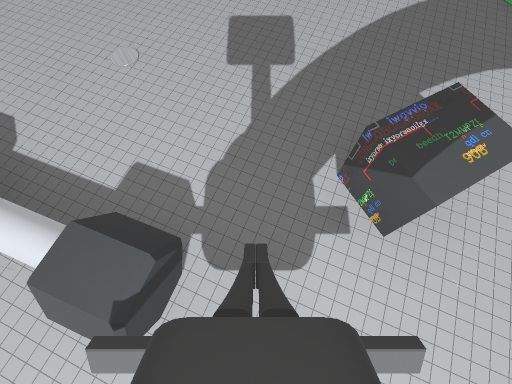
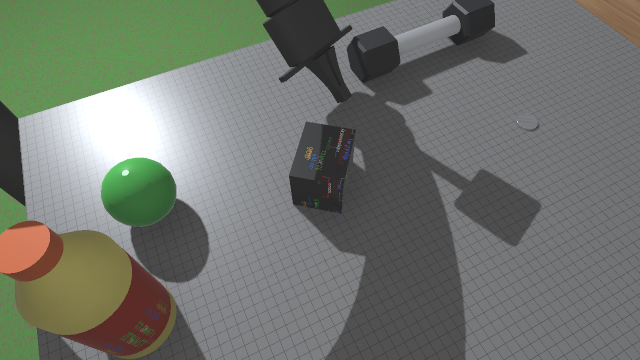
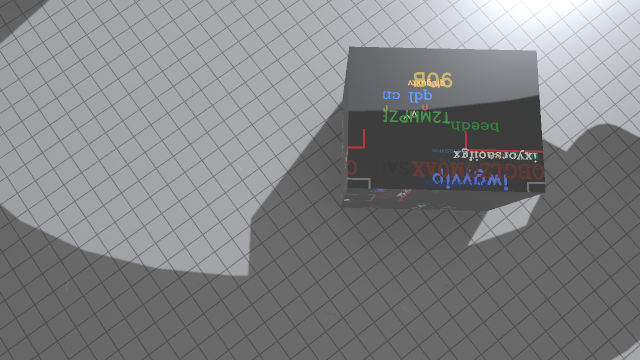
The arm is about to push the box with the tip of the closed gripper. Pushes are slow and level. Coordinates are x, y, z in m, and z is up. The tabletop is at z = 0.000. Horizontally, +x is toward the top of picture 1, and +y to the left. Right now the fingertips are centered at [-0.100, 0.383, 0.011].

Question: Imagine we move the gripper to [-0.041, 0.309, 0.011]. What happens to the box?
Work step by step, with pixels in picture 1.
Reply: The push goes from [255, 256] to [367, 166].
In picture 1, it goes mostly right.
The center of mass is at [418, 163]. Projected to the push's height, it's at [405, 176].
The push's line passes above the center of mass.
Pushing right, above the center of mass, turns it clockwise.
Answer: It slides, and turns clockwise by about 15° (seen from above).
